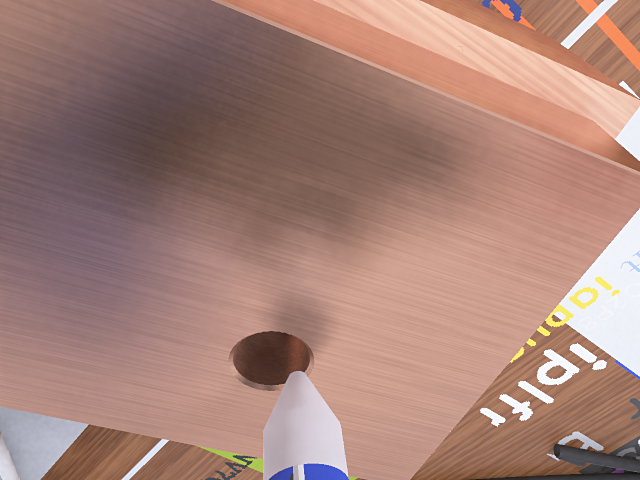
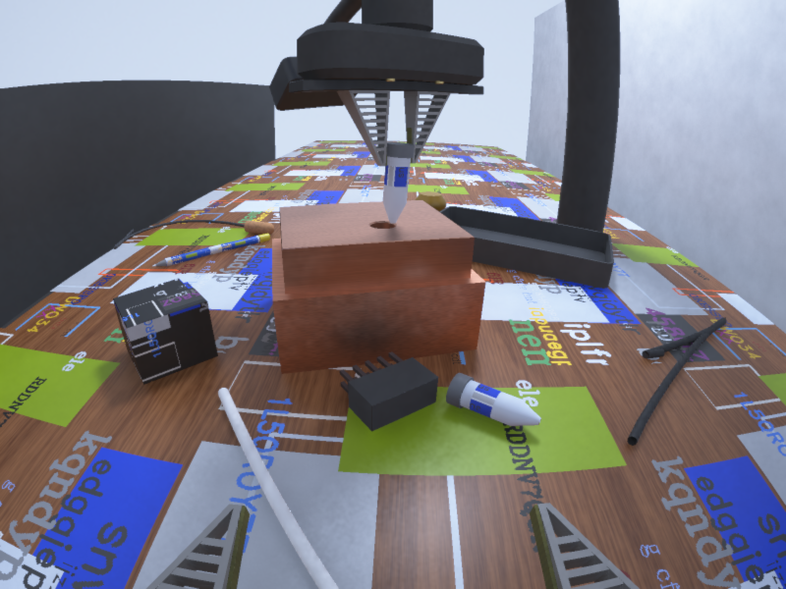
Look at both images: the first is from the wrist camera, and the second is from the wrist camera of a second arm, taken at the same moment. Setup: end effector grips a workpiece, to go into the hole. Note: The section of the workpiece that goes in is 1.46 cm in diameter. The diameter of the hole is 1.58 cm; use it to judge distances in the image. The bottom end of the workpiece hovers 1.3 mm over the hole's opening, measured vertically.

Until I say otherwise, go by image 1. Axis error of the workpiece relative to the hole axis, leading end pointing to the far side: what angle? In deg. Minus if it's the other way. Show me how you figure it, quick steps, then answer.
If it were straight, the workpiece would be seen about 49° from end-on
It's seen about 50° from end-on
Its back end leans 50 - 49 = 1° to the far side, so its leading end points to the near side
Answer: -1

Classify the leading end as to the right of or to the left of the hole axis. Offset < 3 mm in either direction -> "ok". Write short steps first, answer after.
Leading end at (297, 376), hole at (271, 362)
Gap along the axis ≈ 1.3 mm
Pushed straight in, it lands at (297, 372)
Its miss has a component of 26.0 px right
Scale that way ≈ 4.88 px/mm
Offset = 26.0 / 4.88 = 5.3 mm
Answer: right

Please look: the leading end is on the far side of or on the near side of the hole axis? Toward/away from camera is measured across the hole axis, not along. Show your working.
Image 1: leading end at (297, 376), hole at (271, 362)
Image 2: leading end at (392, 222), hole at (382, 224)
Let g be the gap along the axis, d the offset away from image 1's camera, and s the offset to the right in image 1
s ≈ 5.3 mm
In image 1 it looks 2.9 mm out along the axis: 0.73 g + 0.68 d - 0.02 s = 2.9
In image 2 it looks 1.4 mm out along the axis: 0.96 g - 0.23 d + 0.16 s = 1.4
Solving: g = 1.3 mm, d = 3.0 mm
Answer: far side

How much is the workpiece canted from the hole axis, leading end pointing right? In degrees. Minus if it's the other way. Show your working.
Leading end at (297, 376)
20 mm back along its center line: (305, 466)
If it were straight, that would be at (299, 464)
The difference has a component of 6.0 px right
At about 5.68 px/mm, that's 6.0 / 5.68 = 1.1 mm
Its back end leans asin(1.1 / 20) = 3° that way, so its leading end points left
Answer: -3
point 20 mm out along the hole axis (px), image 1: (268, 448)
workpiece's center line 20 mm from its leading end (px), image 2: (395, 191)
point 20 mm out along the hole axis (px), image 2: (383, 193)
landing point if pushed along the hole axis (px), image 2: (392, 224)

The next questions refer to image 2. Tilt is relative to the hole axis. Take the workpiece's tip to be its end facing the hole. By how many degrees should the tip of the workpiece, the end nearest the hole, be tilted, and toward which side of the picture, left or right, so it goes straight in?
3° to the right
